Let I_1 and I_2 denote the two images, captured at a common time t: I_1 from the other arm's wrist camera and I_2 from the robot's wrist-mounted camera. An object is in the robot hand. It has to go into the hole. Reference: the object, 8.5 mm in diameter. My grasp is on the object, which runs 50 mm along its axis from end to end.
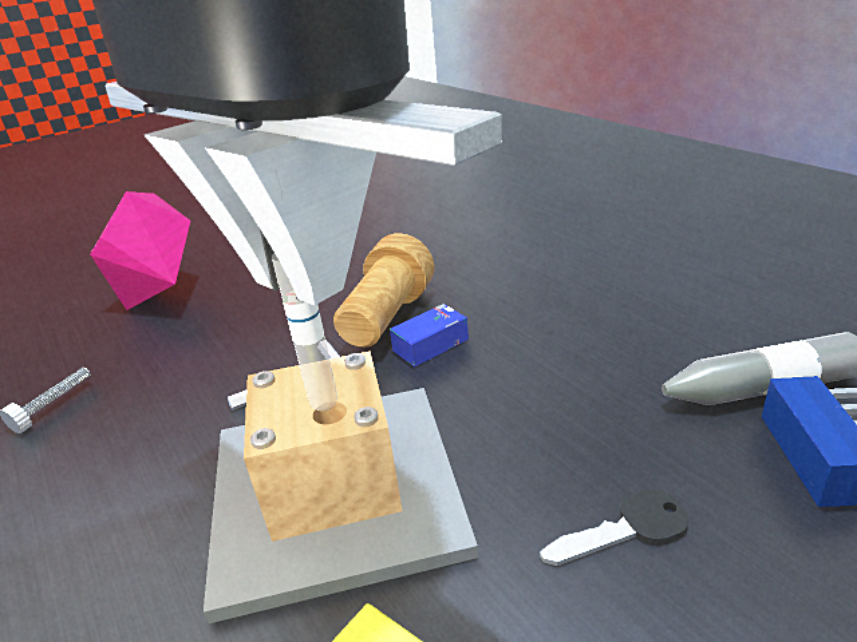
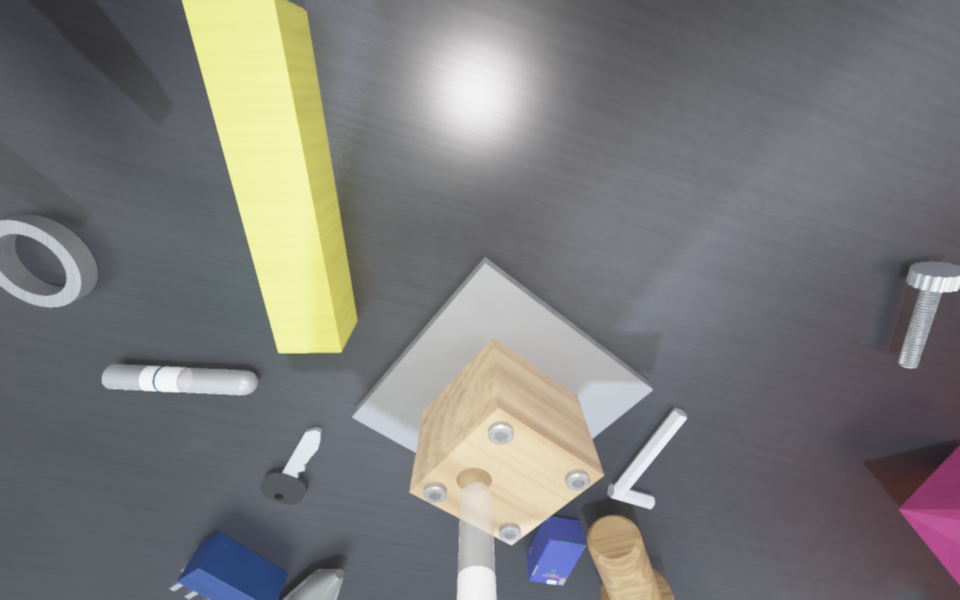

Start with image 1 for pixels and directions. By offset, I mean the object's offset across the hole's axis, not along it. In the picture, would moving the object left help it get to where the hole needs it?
No
